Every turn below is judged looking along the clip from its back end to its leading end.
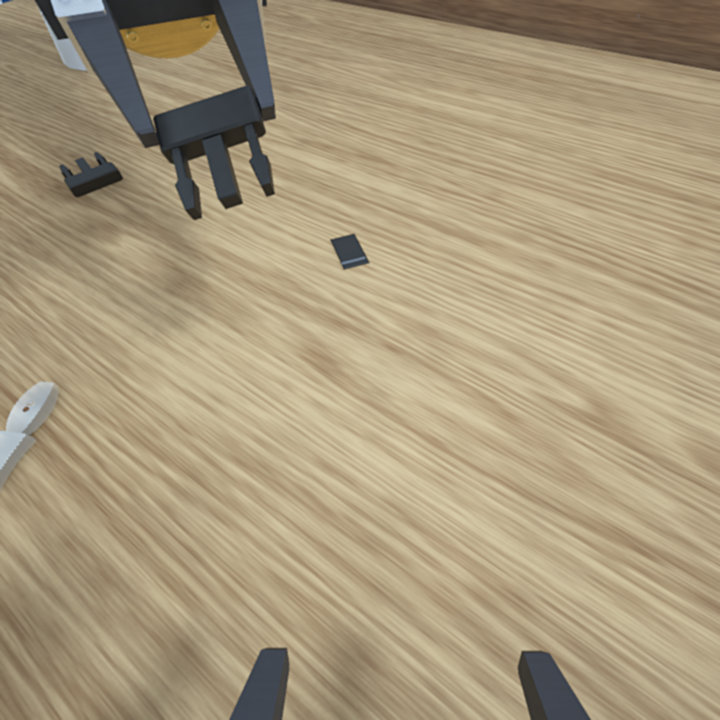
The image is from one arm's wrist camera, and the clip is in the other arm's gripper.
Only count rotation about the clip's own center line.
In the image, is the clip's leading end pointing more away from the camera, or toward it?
toward

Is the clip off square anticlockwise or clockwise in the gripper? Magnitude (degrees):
clockwise, 12 deg
